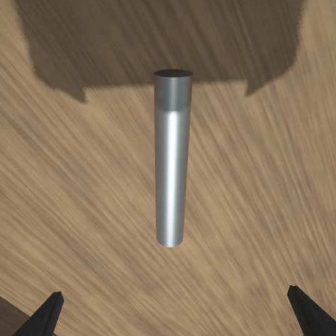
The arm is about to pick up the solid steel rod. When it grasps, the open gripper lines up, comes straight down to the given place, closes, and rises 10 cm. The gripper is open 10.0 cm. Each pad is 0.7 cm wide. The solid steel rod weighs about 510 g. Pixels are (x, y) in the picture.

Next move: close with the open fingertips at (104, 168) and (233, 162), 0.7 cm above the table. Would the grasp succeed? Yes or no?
Yes
